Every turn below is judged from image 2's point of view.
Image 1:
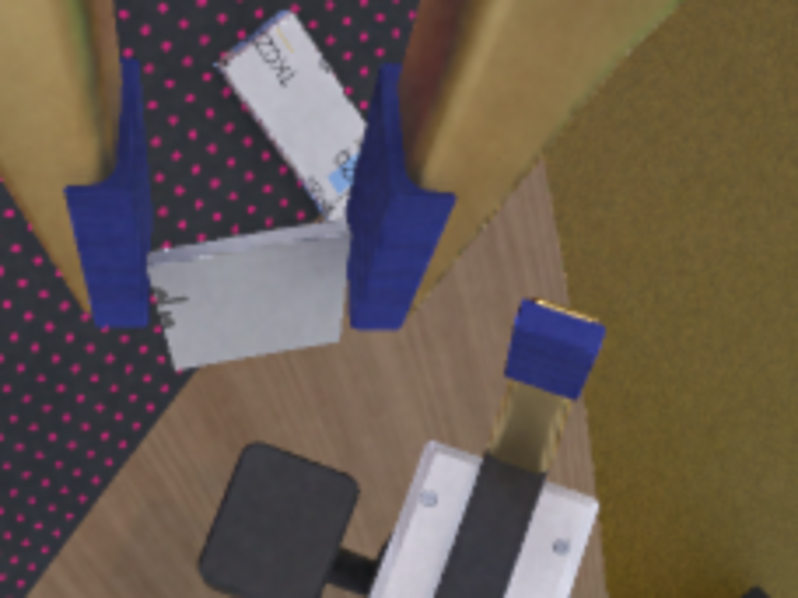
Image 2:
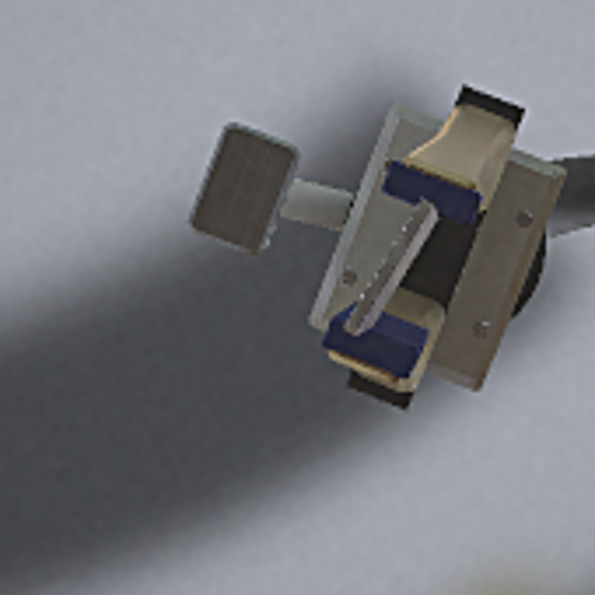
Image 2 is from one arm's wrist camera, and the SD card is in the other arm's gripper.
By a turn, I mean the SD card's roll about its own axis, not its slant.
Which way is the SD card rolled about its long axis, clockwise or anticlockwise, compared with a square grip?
Clockwise
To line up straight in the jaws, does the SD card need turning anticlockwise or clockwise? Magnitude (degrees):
Anticlockwise, 10 degrees
